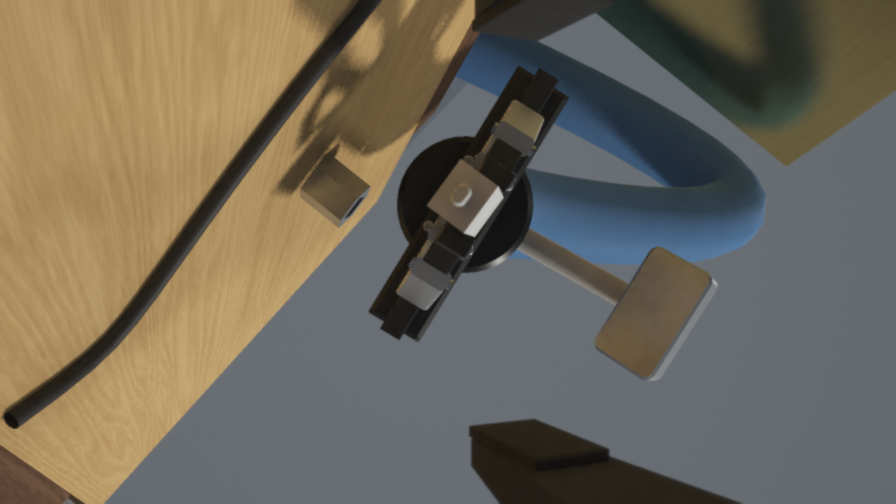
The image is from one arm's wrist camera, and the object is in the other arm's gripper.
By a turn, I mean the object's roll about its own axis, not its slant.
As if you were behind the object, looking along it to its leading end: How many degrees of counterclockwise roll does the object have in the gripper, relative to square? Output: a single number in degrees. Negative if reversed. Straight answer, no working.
5

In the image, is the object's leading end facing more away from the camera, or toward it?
Toward

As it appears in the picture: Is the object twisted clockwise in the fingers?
Yes
